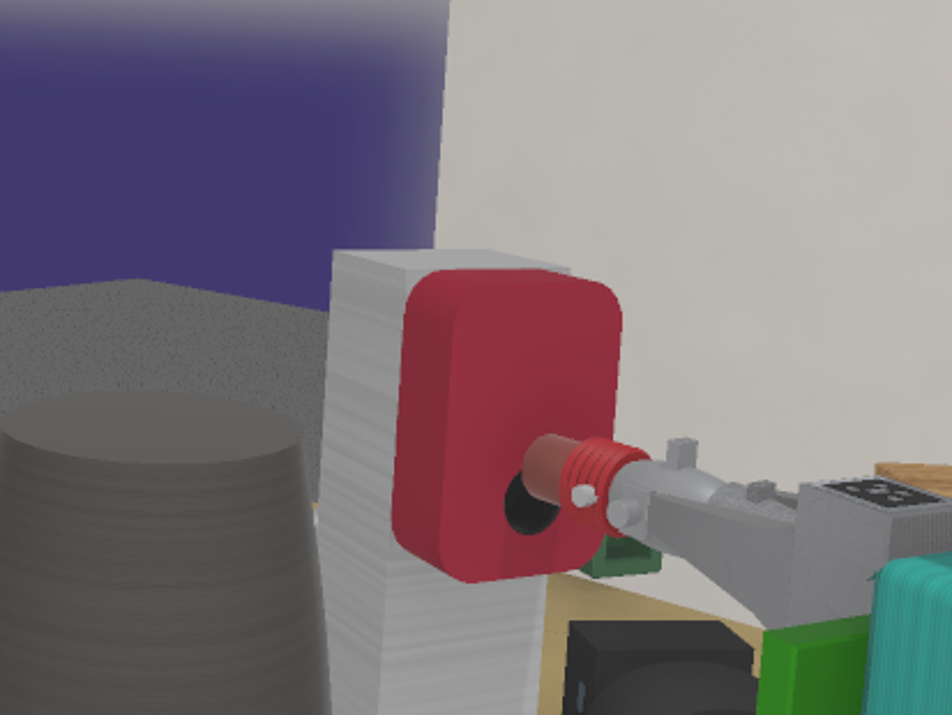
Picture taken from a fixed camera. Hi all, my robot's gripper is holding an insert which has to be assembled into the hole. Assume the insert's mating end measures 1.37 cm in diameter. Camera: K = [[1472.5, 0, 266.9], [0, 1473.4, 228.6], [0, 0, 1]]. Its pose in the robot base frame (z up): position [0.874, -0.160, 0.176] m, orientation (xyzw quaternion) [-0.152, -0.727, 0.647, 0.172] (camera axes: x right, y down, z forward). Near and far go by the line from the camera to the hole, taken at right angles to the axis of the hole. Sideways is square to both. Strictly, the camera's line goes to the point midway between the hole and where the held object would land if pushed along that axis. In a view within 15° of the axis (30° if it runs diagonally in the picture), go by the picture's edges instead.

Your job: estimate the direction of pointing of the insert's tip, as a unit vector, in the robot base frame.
[0.15, -0.99, 0.00]

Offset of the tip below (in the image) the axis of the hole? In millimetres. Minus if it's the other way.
-7.4

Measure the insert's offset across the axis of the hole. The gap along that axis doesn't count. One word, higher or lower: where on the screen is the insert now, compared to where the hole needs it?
higher

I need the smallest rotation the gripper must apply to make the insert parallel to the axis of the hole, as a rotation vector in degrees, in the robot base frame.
[0, 0, -9]

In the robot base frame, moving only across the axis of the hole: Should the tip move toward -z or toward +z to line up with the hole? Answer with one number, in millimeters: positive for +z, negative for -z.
-7.6

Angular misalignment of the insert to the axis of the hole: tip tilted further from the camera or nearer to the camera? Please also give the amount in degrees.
8° nearer

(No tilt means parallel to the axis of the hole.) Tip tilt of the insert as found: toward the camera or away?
As found, the tip is tilted 8° toward the camera.

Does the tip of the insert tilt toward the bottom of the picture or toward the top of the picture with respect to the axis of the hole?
Down

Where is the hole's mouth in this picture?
(533, 499)

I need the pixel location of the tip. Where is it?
(544, 465)

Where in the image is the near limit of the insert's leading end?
(524, 456)

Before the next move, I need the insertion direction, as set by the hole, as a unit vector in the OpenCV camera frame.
[-0.44, -0.12, 0.89]

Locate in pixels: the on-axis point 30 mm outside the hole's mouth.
(628, 543)

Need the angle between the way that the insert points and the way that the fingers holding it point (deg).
9

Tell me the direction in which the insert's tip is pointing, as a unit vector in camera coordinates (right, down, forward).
[-0.58, -0.11, 0.81]

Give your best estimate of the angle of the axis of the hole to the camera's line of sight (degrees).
40

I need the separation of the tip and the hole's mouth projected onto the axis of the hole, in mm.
1.1

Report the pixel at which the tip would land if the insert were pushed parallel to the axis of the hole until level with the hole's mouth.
(540, 464)

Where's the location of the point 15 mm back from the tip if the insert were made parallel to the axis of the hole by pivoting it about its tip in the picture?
(589, 484)
